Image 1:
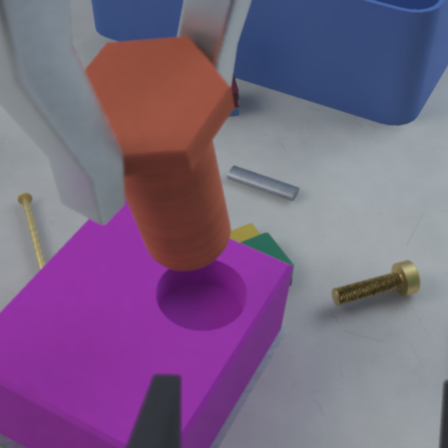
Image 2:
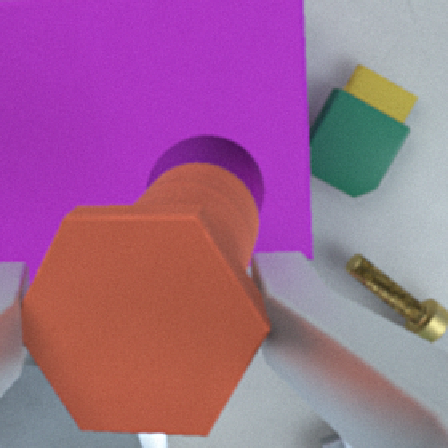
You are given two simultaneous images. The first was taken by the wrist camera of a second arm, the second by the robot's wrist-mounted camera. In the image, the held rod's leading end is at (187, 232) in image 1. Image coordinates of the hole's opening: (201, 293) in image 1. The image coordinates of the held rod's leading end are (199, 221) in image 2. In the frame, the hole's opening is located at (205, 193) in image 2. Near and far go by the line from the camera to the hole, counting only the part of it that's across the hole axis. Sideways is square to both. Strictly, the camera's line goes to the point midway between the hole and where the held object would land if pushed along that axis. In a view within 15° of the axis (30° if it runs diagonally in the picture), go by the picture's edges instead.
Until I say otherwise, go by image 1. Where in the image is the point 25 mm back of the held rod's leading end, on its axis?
(174, 190)
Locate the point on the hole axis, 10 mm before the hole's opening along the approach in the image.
(202, 275)
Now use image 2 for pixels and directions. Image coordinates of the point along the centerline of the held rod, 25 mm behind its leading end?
(181, 251)
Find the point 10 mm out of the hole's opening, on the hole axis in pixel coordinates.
(210, 203)
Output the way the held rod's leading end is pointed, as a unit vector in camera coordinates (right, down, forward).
[0.19, -0.20, 0.96]
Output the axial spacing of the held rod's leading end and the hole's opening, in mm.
37
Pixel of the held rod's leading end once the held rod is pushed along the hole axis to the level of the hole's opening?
(183, 183)
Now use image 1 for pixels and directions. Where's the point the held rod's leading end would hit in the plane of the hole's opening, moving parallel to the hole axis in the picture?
(185, 300)
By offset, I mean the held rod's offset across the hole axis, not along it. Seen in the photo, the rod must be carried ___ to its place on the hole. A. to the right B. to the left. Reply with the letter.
A
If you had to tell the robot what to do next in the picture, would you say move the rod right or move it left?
I'd say move it right.
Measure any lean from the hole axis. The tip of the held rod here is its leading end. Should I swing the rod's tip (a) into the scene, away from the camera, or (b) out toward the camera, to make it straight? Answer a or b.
b
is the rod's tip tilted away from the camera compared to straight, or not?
yes
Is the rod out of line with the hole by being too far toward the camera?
Yes
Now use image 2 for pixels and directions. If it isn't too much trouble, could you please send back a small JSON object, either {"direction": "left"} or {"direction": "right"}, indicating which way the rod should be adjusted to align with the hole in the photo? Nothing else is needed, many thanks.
{"direction": "right"}
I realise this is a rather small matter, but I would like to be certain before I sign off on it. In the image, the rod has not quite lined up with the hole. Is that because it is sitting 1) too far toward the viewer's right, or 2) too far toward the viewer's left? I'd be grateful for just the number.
2
